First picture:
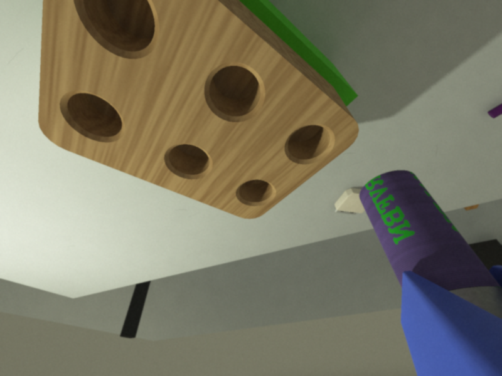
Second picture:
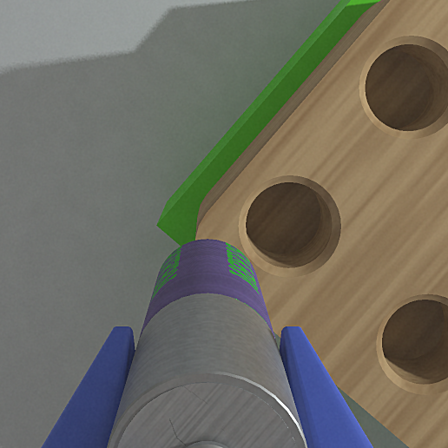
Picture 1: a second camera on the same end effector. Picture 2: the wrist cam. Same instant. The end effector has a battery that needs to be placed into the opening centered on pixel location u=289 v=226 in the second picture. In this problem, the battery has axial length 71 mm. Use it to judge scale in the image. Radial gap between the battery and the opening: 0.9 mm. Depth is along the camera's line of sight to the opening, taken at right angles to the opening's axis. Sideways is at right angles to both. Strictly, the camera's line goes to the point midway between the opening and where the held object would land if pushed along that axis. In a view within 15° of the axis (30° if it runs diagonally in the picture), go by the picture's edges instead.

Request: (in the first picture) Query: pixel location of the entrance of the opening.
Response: (309, 145)
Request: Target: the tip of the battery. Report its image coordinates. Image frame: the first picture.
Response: (386, 188)
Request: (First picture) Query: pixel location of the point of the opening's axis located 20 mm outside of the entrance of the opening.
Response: (318, 170)
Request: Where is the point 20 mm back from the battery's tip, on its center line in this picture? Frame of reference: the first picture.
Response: (413, 232)
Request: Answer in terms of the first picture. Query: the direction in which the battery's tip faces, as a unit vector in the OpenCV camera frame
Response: [-0.03, -0.74, 0.68]
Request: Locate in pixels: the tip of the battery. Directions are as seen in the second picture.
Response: (207, 289)
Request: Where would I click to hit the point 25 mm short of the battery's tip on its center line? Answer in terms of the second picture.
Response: (207, 329)
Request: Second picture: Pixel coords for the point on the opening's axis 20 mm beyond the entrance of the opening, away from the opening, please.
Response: (300, 241)
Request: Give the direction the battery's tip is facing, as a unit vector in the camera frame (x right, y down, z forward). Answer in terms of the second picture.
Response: [0.00, -0.04, 1.00]
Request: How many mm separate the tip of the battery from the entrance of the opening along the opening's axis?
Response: 39.3 mm
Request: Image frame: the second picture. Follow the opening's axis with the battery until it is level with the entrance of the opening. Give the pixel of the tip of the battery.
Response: (207, 249)
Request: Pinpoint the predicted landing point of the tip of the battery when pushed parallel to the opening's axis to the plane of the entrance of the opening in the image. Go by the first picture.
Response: (352, 132)
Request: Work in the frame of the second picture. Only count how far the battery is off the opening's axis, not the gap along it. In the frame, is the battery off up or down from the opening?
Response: down
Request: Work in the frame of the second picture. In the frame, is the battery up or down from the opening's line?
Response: It's down from the line in the frame.
